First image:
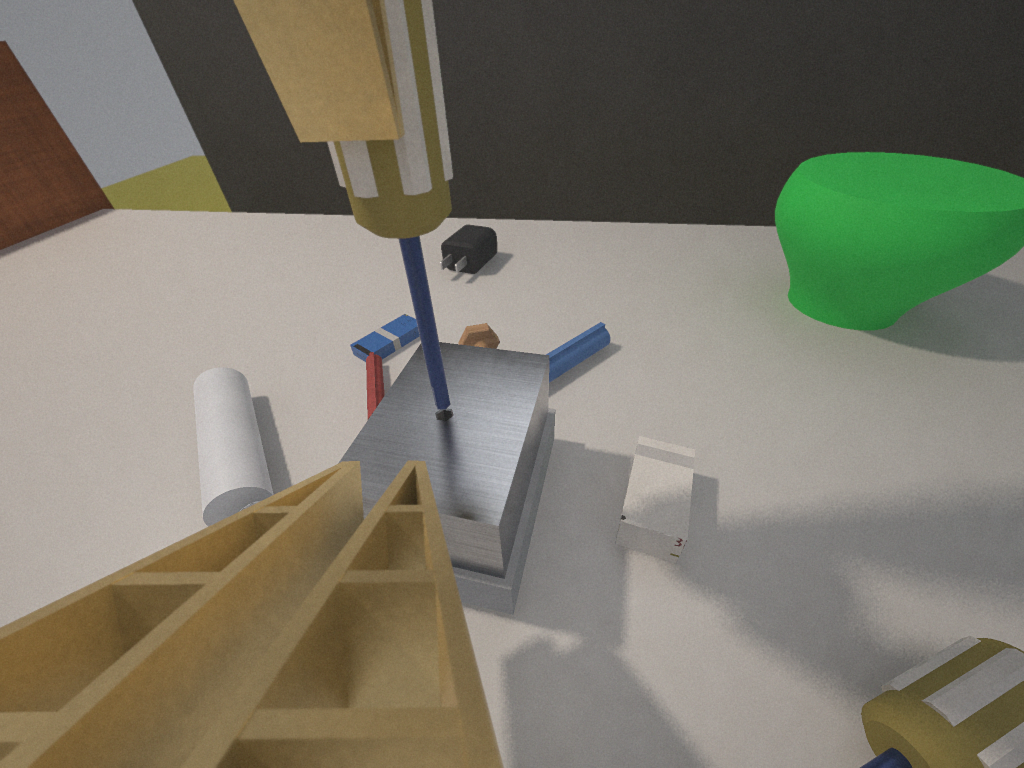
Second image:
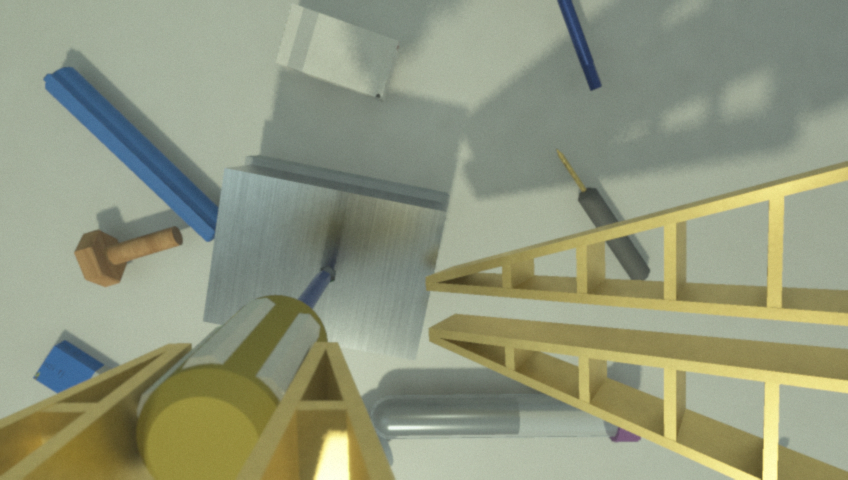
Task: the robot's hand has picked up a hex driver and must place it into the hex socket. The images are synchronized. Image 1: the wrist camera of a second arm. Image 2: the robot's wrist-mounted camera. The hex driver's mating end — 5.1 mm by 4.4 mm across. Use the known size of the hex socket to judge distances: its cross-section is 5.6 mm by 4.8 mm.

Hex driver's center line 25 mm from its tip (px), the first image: (430, 344)
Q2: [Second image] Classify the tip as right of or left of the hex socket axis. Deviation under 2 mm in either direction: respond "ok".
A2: ok
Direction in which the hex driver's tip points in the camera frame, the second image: [-0.01, -0.17, 0.99]
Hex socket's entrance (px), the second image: (327, 274)
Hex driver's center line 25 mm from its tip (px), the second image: (309, 297)
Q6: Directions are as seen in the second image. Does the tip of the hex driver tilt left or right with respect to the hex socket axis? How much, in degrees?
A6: Right, 0.3 degrees
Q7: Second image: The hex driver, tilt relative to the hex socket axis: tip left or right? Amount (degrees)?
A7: Right, 0.3 degrees
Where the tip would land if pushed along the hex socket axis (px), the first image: (444, 413)
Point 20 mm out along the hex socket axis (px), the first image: (434, 368)
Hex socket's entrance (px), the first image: (444, 414)
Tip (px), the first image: (443, 405)
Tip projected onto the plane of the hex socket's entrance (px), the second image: (325, 274)
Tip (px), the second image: (323, 277)
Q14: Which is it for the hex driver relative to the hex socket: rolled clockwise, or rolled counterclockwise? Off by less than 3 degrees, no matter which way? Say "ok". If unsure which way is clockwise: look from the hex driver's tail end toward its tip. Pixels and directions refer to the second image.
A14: Counterclockwise
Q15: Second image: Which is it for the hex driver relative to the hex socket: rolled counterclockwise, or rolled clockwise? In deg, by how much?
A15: Counterclockwise, 11.7 degrees
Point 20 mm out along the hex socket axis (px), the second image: (317, 289)
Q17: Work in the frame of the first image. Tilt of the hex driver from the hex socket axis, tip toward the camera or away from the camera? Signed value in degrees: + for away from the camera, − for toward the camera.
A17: -0.3
